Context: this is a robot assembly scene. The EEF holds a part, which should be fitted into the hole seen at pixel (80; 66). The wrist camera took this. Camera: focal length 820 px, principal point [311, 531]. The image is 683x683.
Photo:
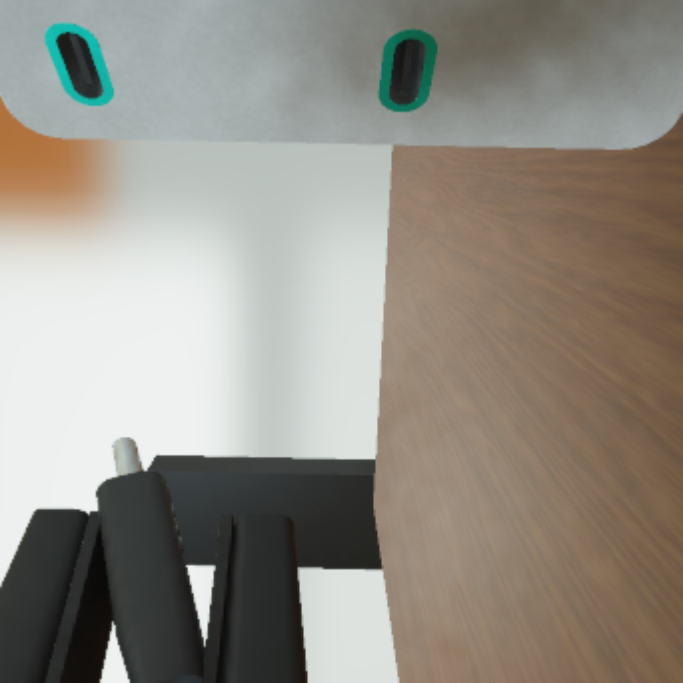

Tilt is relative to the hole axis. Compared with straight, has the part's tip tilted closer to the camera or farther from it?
Farther from the camera.
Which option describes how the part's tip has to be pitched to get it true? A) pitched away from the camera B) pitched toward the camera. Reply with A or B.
B
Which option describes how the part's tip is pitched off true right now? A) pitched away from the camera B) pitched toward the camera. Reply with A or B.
A
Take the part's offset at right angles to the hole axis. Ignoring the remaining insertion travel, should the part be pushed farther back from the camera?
No.
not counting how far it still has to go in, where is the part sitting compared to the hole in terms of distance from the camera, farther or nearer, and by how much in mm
farther, 9 mm
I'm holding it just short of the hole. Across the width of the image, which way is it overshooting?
To the right.
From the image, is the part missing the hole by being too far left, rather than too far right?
No
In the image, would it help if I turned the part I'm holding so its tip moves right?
Yes
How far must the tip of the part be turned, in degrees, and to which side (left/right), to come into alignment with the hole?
8 degrees, right
